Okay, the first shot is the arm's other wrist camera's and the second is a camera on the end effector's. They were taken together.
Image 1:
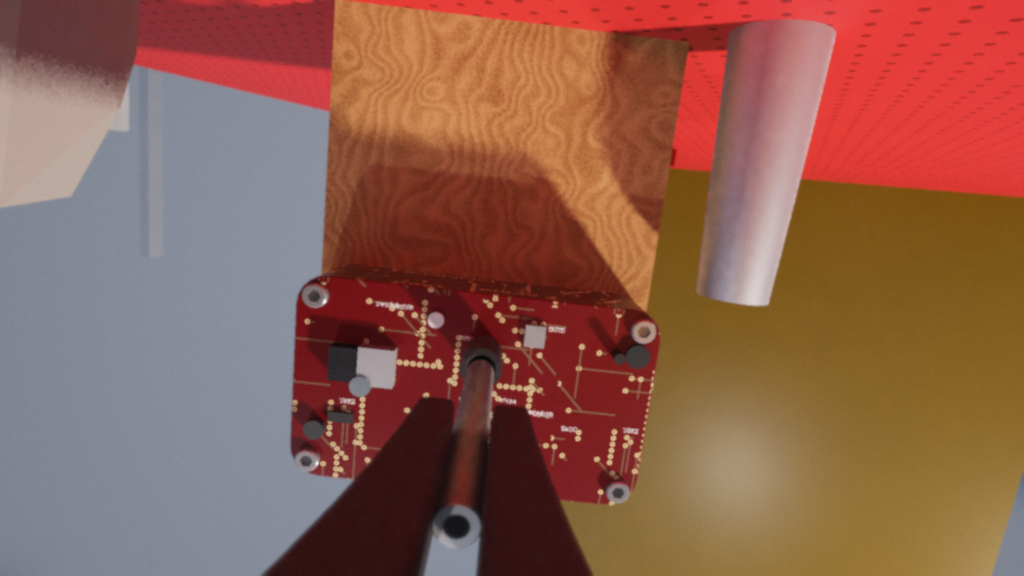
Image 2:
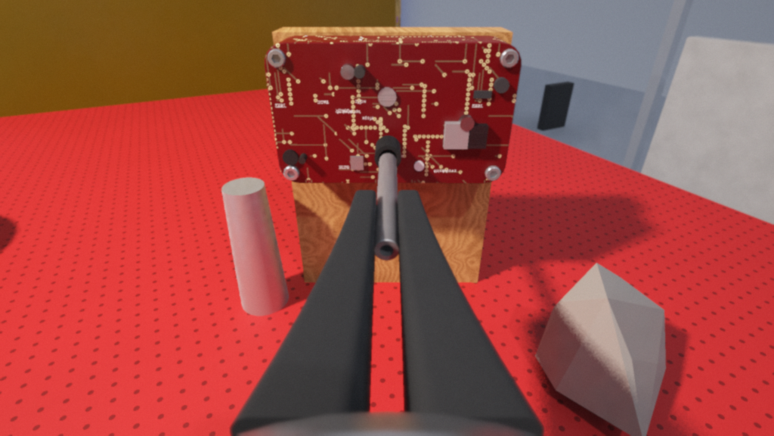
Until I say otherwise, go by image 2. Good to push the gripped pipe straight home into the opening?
Yes. It's lined up and straight, so push it straight in.

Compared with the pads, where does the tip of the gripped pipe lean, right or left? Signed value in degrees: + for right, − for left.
0
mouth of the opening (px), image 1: [480, 368]
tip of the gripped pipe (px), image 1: [480, 373]
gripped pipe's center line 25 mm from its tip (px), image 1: [473, 414]
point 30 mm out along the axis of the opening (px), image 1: [472, 418]
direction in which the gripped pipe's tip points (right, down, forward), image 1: [-0.01, -0.18, 0.98]
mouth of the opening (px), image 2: [387, 158]
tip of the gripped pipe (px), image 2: [387, 161]
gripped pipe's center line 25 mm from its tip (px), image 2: [387, 189]
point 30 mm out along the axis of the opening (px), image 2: [387, 191]
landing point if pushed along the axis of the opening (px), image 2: [387, 158]
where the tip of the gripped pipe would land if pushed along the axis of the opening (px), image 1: [480, 369]

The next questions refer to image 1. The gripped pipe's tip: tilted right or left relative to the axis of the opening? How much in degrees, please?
0°
